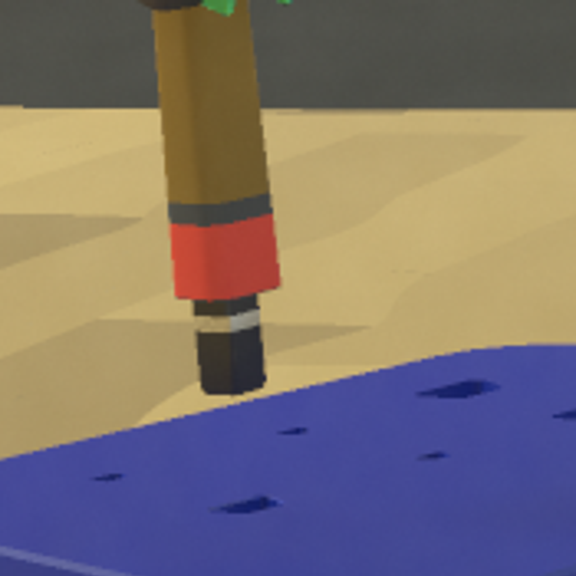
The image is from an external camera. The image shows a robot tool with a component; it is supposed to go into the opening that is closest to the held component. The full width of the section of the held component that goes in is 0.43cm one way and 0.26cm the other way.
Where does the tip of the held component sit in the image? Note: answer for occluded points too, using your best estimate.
(238, 390)

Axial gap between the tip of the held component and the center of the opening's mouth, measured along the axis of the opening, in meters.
0.0080 m

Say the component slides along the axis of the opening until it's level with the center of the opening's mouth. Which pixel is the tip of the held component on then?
(248, 513)

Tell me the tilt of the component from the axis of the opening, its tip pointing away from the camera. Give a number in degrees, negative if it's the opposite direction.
0

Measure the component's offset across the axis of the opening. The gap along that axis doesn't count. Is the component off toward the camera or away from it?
toward
